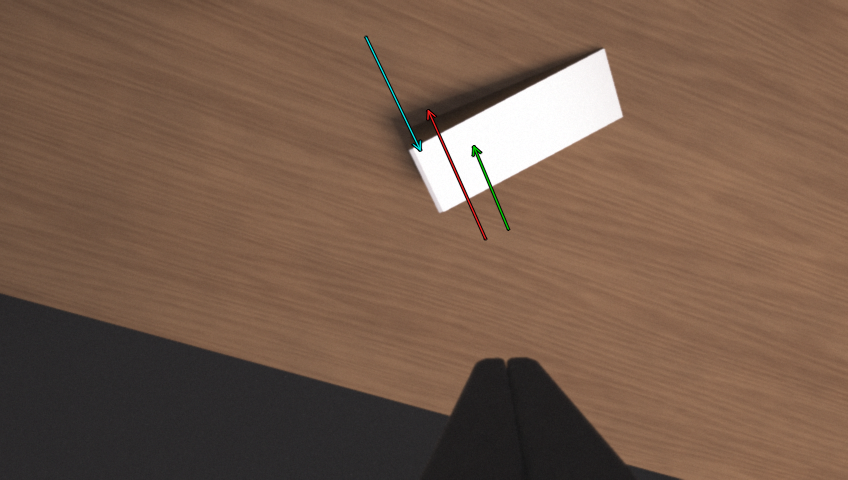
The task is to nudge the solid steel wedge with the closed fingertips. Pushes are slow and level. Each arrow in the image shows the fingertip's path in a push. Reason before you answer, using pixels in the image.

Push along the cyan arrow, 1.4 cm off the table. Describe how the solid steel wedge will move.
Center of mass: (492, 138)
Path: (366, 37) to (420, 149)
Looking along the push, its line passes 3.0 cm right of the center of mass.
Pushing on the right turns it counterclockwise.
Answer: It slides, and turns counterclockwise by about 10° (seen from above).
